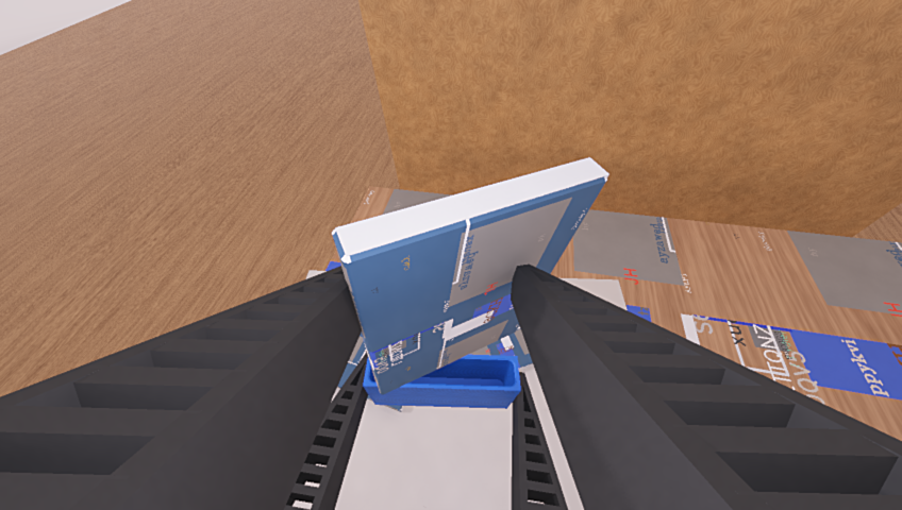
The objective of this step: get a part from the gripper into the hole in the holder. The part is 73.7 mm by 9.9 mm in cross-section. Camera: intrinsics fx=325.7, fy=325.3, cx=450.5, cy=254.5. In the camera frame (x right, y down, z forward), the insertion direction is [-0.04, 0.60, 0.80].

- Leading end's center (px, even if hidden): (449, 352)
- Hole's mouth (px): (442, 370)
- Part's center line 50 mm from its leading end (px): (462, 303)
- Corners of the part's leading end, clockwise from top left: (375, 377), (506, 318), (514, 331), (381, 394)
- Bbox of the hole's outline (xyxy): [368, 355, 516, 386]
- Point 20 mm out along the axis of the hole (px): (443, 357)
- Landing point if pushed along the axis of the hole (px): (448, 366)
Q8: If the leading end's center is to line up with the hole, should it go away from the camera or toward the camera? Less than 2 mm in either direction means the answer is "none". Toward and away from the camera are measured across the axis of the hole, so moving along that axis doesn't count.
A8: Toward
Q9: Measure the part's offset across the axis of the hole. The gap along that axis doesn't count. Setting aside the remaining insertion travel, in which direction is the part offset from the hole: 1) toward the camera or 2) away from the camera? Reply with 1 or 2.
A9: 2
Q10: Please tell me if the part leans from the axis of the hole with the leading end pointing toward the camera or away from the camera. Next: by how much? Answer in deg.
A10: Toward, 1°
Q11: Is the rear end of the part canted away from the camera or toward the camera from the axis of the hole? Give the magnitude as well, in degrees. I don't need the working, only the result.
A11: Away, 1°
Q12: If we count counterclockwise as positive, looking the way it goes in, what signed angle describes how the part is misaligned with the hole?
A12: 28°
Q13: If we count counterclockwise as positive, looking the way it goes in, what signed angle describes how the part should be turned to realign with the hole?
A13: -28°
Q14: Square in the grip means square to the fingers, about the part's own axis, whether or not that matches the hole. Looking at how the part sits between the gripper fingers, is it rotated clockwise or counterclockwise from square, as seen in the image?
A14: Counterclockwise
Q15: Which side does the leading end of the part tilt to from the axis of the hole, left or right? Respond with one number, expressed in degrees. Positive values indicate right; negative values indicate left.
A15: -3
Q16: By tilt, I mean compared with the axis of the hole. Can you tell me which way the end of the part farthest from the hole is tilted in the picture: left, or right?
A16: Right
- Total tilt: 3°
